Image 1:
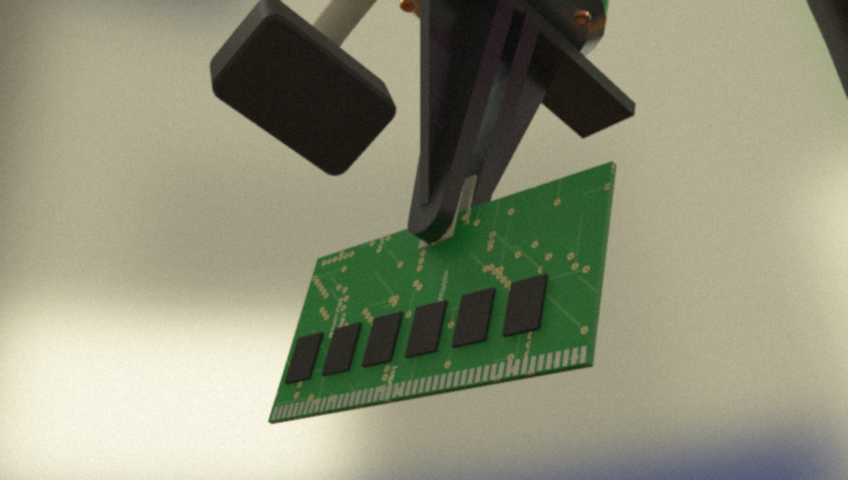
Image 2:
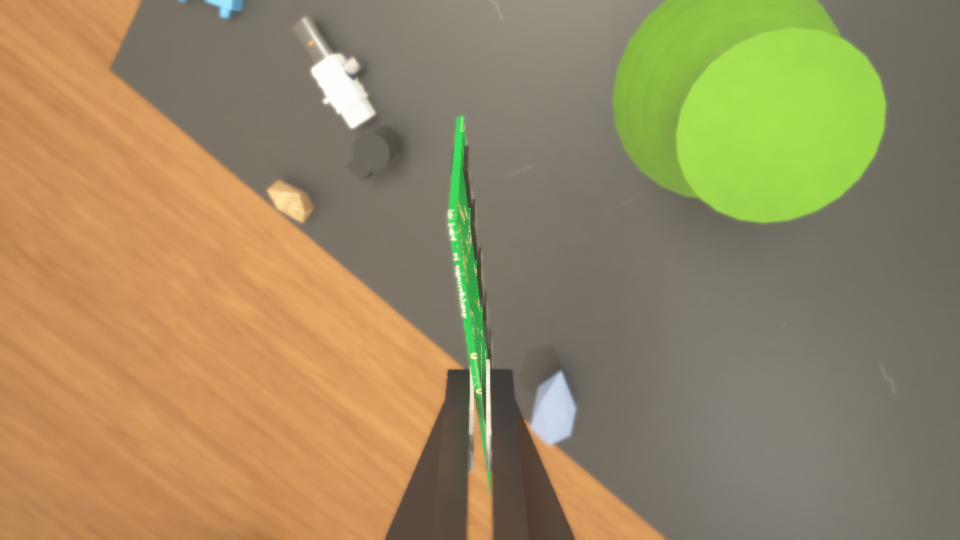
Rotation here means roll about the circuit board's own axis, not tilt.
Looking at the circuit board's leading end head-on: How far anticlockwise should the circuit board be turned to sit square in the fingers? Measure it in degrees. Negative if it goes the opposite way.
6

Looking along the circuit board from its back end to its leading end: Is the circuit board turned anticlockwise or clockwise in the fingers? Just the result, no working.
anticlockwise

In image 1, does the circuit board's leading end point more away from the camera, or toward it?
toward
